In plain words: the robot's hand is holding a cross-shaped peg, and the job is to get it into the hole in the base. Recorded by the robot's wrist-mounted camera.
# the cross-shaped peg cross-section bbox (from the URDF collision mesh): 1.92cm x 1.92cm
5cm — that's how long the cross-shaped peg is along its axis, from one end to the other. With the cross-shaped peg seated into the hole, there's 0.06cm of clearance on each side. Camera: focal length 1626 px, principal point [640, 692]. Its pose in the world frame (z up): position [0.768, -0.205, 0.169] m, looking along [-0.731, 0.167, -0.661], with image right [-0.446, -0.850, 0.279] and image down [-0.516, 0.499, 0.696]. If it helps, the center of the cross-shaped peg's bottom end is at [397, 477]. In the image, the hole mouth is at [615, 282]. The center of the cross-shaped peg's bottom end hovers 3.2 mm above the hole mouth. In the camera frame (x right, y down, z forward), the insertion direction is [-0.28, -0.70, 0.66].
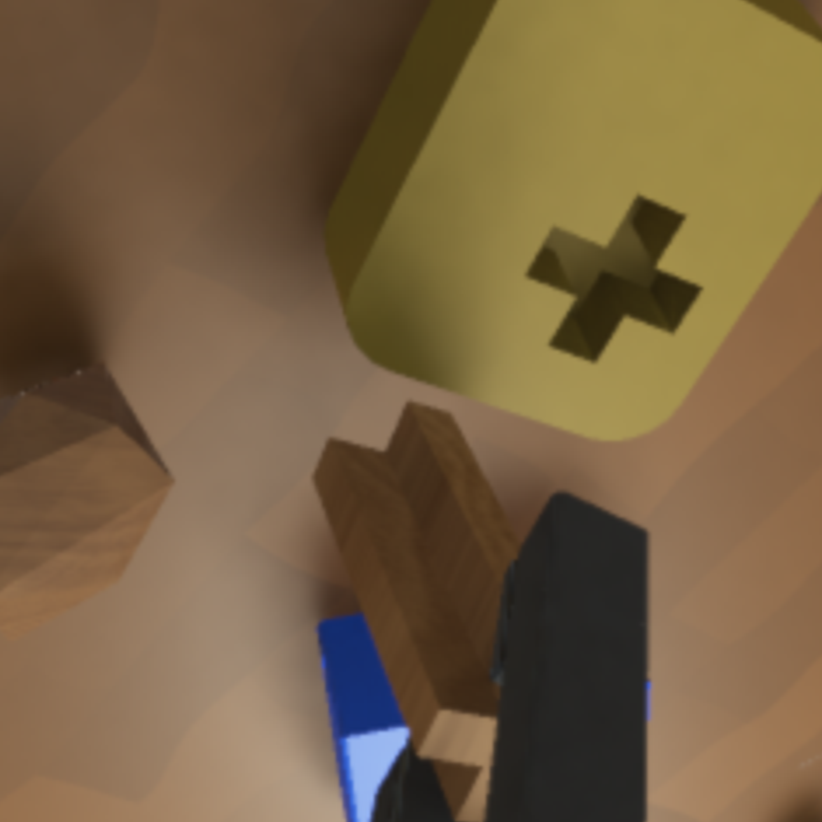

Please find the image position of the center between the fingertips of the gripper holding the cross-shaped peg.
[504, 670]

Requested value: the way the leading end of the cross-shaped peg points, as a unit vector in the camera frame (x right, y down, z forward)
[-0.34, -0.60, 0.72]

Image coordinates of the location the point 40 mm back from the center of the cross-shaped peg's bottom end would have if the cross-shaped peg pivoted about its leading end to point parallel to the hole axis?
[470, 722]

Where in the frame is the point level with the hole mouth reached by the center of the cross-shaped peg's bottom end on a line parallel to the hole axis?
[392, 460]

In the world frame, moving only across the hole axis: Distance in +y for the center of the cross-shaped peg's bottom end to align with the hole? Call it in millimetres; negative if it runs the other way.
-33.1

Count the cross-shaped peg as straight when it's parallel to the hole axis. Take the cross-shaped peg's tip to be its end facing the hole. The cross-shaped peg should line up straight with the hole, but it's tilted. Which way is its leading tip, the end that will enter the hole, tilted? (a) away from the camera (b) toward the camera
a

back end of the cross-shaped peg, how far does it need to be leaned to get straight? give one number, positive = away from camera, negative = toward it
+5°

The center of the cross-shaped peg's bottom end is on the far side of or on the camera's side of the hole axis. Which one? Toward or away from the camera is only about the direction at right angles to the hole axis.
Far side

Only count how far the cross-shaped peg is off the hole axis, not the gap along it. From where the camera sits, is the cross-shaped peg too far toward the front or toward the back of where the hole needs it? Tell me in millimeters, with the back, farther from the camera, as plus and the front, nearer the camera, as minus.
+11.8 mm

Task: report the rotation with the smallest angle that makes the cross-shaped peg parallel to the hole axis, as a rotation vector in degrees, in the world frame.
[-6, -4, 0]

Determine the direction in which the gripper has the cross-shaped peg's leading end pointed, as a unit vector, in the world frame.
[-0.07, 0.11, -0.99]

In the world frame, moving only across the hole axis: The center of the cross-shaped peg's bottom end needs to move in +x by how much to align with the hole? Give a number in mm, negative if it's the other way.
4.3
